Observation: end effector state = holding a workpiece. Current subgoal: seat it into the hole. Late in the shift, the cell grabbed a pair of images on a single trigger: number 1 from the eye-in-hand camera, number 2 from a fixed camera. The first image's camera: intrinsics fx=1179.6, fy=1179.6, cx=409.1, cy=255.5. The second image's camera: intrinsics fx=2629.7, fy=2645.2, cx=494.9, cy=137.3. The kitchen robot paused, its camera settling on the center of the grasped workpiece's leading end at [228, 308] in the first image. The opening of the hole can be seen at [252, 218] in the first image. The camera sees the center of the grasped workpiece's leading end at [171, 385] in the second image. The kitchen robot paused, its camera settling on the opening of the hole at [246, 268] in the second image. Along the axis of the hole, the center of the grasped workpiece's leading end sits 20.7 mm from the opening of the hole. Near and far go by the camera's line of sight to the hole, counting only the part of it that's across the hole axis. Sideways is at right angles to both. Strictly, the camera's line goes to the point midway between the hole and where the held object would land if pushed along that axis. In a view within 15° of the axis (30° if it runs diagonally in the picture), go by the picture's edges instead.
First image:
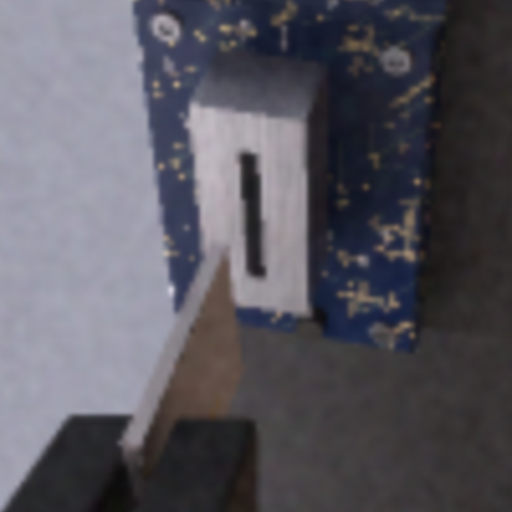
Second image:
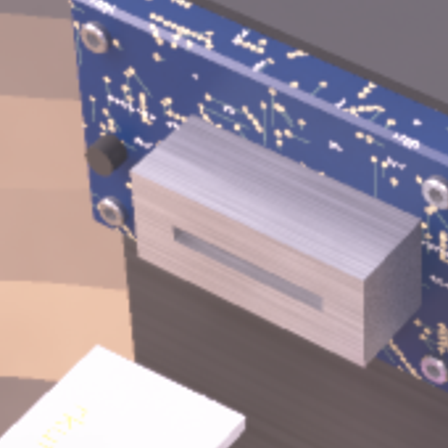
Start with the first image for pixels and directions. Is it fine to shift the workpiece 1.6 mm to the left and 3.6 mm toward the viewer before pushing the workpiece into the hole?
No. That move goes the wrong way. Move the workpiece 1.6 mm to the left and 3.6 mm away from the viewer. Then slide it straight in.
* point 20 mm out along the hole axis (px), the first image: [211, 316]
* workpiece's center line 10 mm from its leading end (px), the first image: [205, 365]
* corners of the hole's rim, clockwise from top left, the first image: [238, 150], [258, 153], [265, 279], [247, 276]
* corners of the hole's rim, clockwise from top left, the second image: [172, 225], [322, 297], [322, 312], [173, 240]
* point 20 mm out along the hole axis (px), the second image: [155, 359]
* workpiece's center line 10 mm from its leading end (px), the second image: [123, 434]
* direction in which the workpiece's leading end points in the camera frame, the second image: [0.53, -0.55, 0.64]
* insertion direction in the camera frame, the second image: [0.53, -0.55, 0.64]
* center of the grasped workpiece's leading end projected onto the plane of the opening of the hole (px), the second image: [265, 290]
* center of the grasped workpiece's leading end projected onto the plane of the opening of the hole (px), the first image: [269, 206]
